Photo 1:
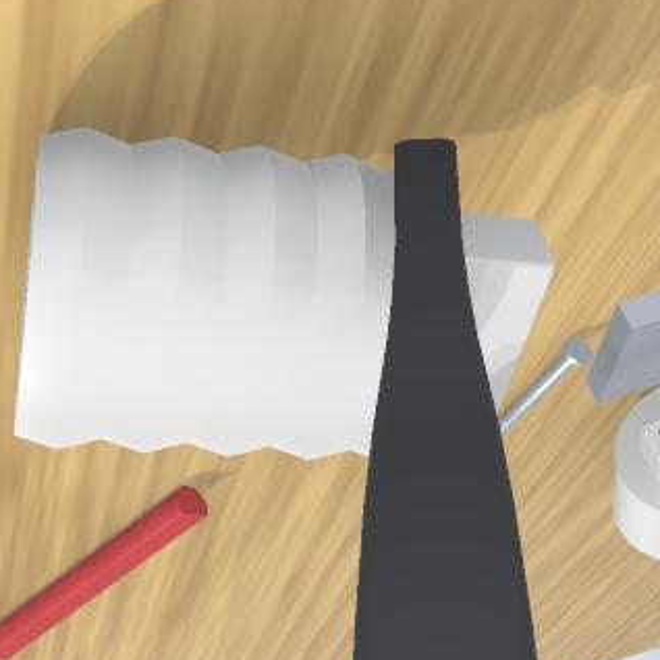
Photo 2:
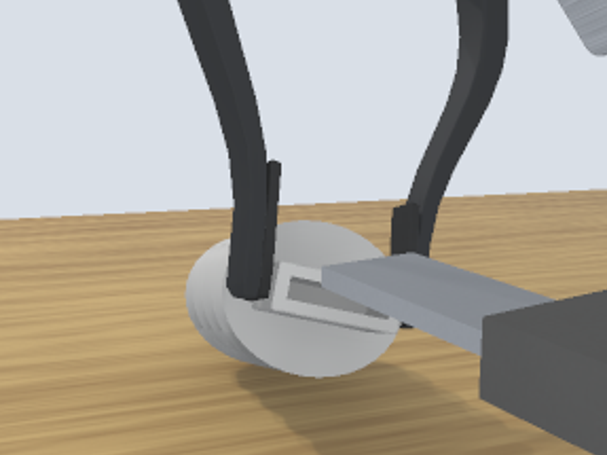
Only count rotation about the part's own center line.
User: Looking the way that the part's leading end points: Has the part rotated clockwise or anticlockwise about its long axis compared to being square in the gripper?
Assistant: anticlockwise
